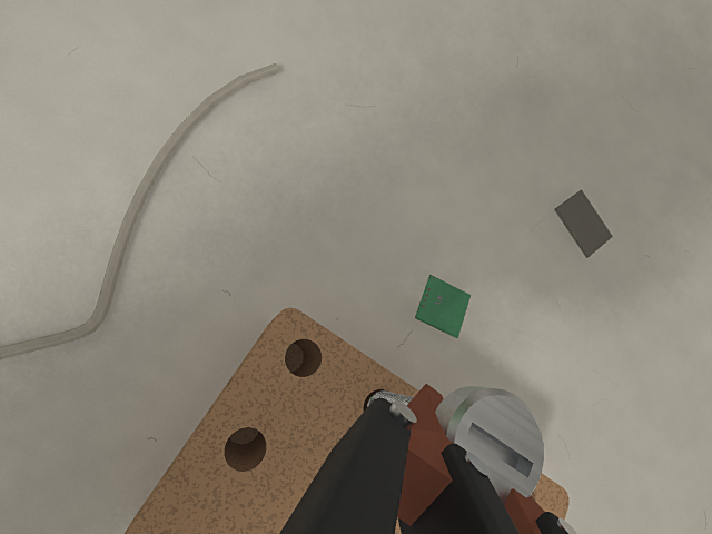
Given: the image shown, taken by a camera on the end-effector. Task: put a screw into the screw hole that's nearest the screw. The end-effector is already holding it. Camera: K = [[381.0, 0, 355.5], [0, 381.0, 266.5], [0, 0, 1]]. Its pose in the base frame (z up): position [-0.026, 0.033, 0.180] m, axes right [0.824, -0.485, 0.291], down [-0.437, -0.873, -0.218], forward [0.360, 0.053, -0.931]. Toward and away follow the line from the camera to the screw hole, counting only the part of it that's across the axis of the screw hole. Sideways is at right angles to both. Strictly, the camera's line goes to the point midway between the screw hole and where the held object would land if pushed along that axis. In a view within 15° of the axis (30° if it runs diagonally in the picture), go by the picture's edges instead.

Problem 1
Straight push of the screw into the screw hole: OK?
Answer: Yes. It's lined up and straight, so slide it straight in.

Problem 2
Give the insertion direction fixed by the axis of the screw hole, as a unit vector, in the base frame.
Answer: [0.00, 0.00, -1.00]

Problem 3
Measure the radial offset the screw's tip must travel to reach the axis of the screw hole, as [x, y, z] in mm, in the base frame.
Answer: [-0.2, -0.1, 0.0]

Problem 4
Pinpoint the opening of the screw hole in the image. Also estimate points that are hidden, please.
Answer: (380, 408)

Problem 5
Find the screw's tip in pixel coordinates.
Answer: (382, 408)

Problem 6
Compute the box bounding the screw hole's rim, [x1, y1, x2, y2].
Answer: [363, 389, 397, 427]

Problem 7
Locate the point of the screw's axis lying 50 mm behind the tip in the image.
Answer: (458, 435)

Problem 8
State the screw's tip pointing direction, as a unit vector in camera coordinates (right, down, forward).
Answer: [-0.29, 0.22, 0.93]

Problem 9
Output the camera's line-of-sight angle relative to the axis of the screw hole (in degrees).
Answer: 21.5 degrees

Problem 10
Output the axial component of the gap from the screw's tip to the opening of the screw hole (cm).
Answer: 0.13 cm

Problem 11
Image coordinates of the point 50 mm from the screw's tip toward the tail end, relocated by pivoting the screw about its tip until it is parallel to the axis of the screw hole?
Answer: (458, 435)

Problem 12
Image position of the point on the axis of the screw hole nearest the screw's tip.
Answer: (381, 408)

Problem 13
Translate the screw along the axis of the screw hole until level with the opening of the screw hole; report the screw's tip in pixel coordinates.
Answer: (380, 407)

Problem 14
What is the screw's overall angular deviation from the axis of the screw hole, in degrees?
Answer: 0.1 degrees
